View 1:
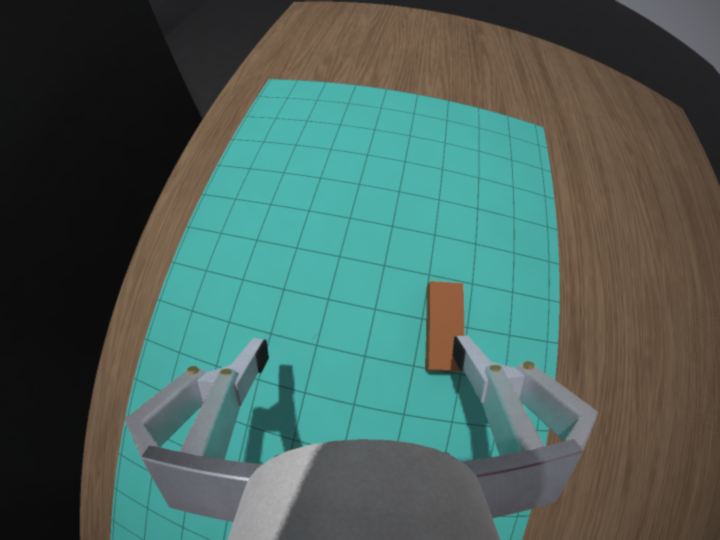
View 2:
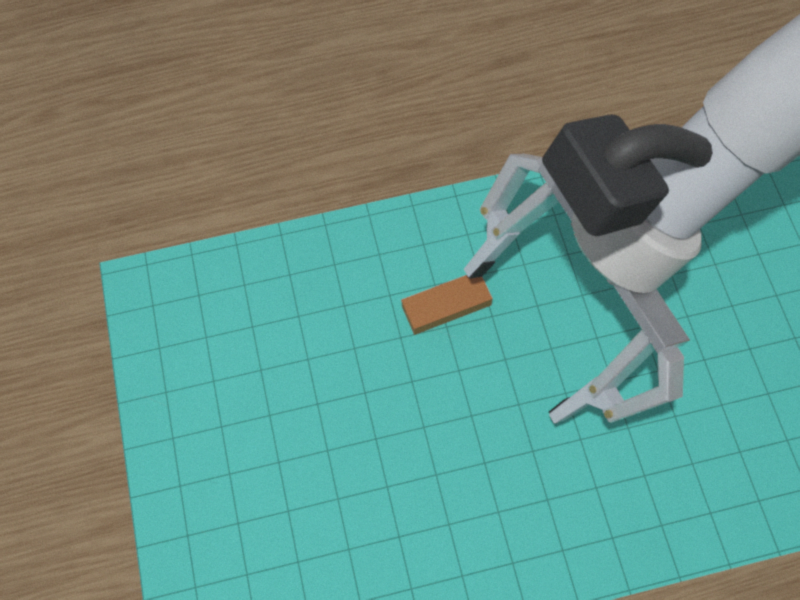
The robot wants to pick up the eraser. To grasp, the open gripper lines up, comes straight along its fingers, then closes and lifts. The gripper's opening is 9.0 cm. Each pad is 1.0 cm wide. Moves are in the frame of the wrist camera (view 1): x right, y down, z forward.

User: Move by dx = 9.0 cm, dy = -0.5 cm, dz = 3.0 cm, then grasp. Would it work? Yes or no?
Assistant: No
